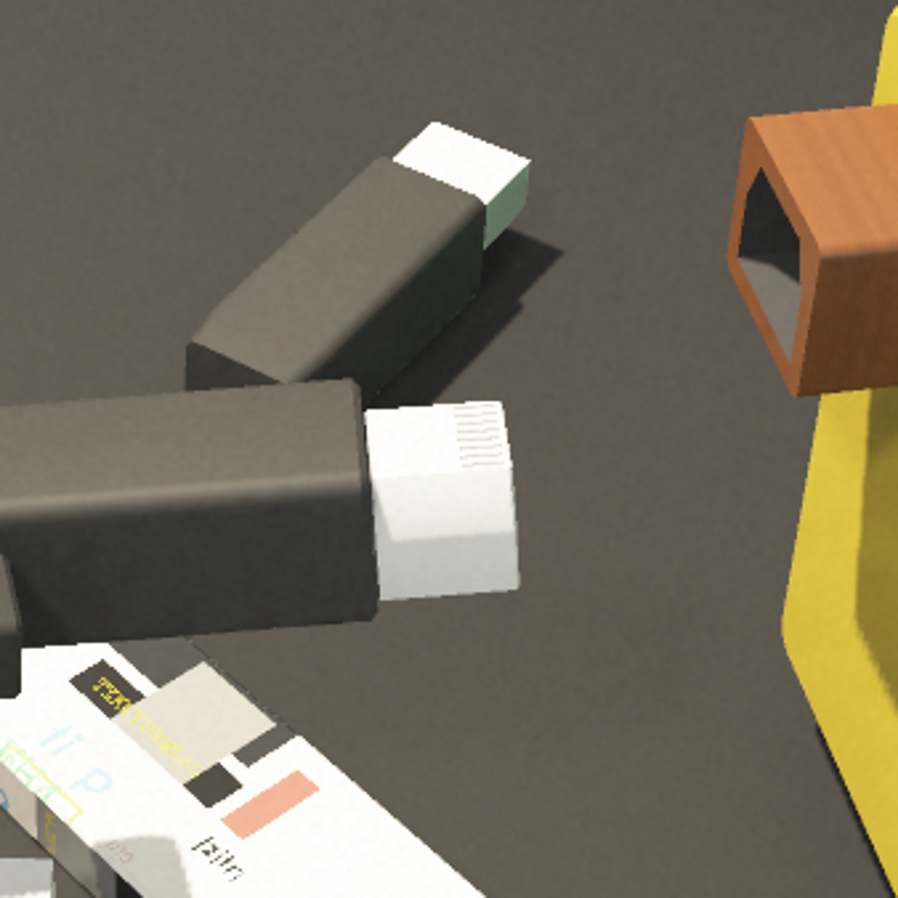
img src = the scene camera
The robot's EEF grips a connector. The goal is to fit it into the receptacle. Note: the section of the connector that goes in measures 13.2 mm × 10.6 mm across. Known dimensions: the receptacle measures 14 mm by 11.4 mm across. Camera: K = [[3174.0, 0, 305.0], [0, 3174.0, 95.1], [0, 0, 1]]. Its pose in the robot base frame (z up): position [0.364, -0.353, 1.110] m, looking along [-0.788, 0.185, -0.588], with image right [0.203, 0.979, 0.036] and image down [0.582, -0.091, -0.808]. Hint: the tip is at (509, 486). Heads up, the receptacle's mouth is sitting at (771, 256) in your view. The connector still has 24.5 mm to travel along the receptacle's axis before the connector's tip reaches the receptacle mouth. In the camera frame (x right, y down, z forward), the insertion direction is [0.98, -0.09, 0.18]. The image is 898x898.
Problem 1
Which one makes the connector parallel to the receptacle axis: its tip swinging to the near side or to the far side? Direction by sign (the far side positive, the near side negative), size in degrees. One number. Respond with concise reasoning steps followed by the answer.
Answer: If it were straight, the connector would be seen about 76° from end-on
It's seen about 87° from end-on
Its rear end leans 87 - 76 = 11° to the far side, so its tip points to the near side
Final answer: 11
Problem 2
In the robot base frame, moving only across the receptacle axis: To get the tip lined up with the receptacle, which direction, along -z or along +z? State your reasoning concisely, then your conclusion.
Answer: Move toward the bottom of the picture ≈ -16.3 mm, along [0.67, 0.00, -0.74]
Move to the far side ≈ 0.0 mm, along [-0.74, 0.00, -0.67]
z: -16.3 × -0.74 + 0.0 × -0.67 = 12.1 mm
Final answer: +z
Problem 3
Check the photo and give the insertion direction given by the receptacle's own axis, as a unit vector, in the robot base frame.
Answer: [0.00, 1.00, 0.00]
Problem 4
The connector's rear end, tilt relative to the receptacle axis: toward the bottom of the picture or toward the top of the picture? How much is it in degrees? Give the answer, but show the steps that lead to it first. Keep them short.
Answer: Tip at (509, 486)
30 mm back along its center line: (140, 516)
If it were straight, that would be at (144, 529)
The difference has a component of 11.4 px toward the top of the picture
At about 12.55 px/mm, that's 11.4 / 12.55 = 0.9 mm
Its rear end leans asin(0.9 / 30) = 2° that way, so its tip points toward the bottom of the picture
Final answer: 2 degrees up
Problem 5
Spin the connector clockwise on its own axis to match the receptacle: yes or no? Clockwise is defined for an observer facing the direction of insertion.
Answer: Yes
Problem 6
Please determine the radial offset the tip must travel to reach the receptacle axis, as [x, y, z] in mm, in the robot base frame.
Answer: [-11.0, 0.0, 12.1]
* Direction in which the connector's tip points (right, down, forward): [1.00, -0.08, 0.00]
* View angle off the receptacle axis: 71 degrees
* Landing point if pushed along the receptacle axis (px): (796, 452)
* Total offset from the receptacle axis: 16.3 mm
